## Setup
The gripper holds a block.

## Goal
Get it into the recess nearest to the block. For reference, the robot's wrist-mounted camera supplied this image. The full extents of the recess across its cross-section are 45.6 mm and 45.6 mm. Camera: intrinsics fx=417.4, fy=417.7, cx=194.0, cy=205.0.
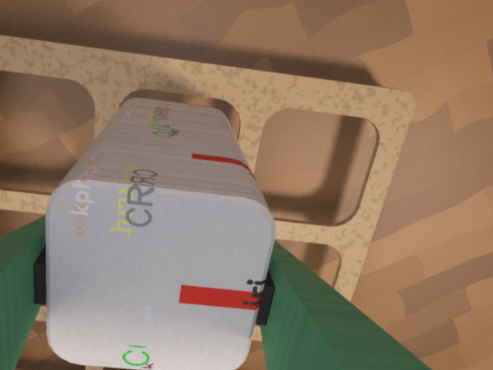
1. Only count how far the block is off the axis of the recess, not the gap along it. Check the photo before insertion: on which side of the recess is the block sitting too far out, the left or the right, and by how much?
The left, 2.0 mm
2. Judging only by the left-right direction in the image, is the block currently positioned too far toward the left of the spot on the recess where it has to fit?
Yes
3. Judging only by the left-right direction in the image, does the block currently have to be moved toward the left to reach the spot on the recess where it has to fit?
No
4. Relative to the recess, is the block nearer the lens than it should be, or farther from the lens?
Nearer
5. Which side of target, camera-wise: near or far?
Near.
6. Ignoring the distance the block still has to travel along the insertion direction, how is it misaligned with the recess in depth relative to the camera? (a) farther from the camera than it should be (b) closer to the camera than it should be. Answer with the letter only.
b
